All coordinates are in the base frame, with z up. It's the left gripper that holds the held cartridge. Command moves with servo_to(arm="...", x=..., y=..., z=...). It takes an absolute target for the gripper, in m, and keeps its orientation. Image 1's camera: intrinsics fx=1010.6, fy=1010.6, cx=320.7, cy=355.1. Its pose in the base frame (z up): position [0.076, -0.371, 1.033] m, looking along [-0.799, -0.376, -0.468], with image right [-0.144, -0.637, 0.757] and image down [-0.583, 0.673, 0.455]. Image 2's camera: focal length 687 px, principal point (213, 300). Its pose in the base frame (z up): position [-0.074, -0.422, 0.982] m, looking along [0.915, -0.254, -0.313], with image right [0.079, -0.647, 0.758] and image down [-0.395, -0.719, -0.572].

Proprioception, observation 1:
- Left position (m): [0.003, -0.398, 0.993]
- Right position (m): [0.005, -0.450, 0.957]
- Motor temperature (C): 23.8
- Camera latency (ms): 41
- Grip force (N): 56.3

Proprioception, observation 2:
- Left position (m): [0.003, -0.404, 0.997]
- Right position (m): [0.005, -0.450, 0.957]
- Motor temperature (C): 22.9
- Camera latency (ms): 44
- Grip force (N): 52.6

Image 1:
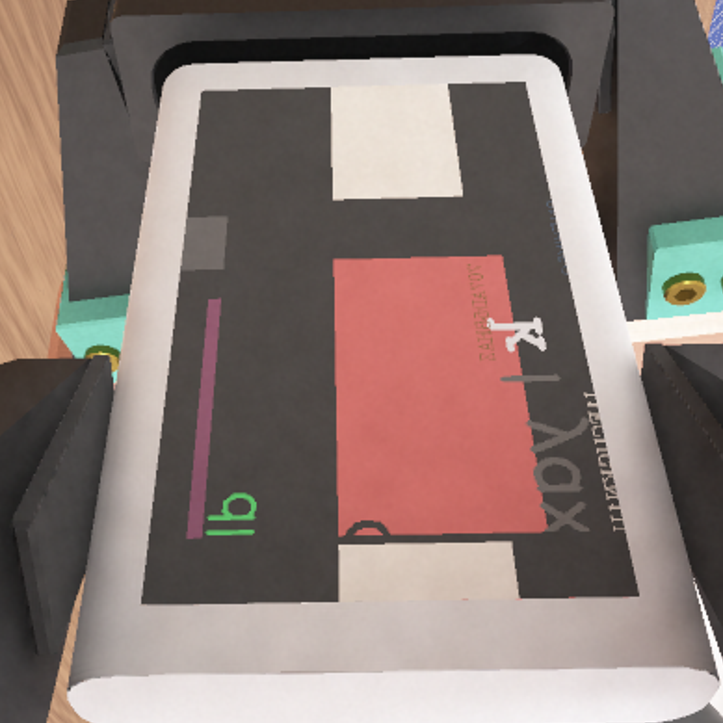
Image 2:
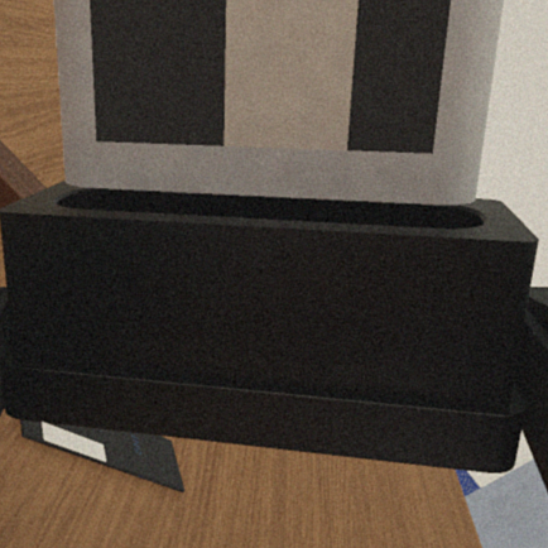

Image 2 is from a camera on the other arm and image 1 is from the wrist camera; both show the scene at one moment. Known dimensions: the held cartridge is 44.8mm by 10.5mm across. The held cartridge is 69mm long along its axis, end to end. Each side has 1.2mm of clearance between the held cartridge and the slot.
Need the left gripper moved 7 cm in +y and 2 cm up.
servo_to(arm="left", x=0.003, y=-0.334, z=1.017)
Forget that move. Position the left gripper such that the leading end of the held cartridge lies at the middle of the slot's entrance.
servo_to(arm="left", x=0.003, y=-0.406, z=0.996)
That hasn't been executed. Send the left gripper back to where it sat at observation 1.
servo_to(arm="left", x=0.003, y=-0.398, z=0.993)
